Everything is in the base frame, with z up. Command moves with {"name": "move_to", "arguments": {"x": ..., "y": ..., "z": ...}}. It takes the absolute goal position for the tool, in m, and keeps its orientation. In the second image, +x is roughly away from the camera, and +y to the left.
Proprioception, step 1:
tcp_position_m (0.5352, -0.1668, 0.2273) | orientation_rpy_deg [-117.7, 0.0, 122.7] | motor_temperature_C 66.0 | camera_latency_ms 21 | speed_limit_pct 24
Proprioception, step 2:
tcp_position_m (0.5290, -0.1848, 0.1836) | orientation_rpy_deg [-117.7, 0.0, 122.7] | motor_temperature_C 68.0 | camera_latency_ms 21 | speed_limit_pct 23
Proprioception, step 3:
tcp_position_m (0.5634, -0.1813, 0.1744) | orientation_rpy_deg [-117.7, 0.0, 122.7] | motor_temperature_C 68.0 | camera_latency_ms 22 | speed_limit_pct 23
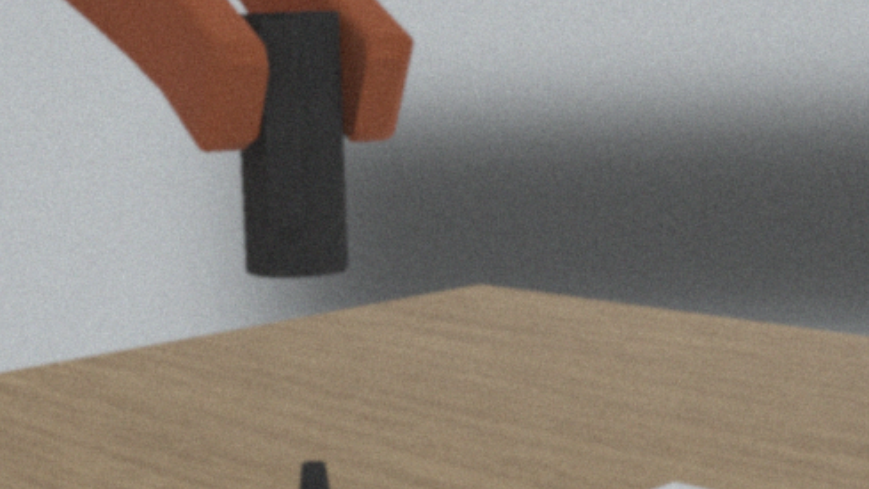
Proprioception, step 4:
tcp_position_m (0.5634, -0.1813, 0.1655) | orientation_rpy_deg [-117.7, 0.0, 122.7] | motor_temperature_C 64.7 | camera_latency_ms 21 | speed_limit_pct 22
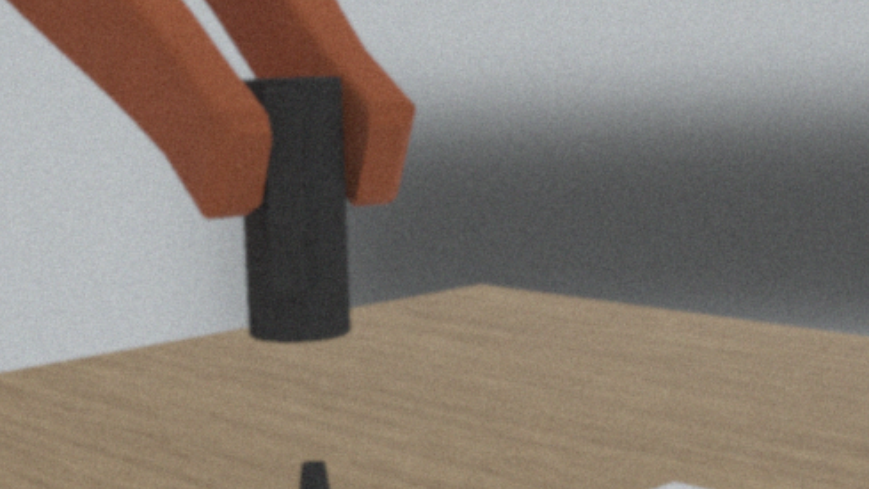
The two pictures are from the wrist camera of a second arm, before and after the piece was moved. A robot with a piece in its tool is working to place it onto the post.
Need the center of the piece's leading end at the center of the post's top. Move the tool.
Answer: {"name": "move_to", "arguments": {"x": 0.5611, "y": -0.1828, "z": 0.1474}}
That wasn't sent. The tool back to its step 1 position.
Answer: {"name": "move_to", "arguments": {"x": 0.5352, "y": -0.1668, "z": 0.2273}}
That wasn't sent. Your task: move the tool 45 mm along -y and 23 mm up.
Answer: {"name": "move_to", "arguments": {"x": 0.5634, "y": -0.2263, "z": 0.1885}}
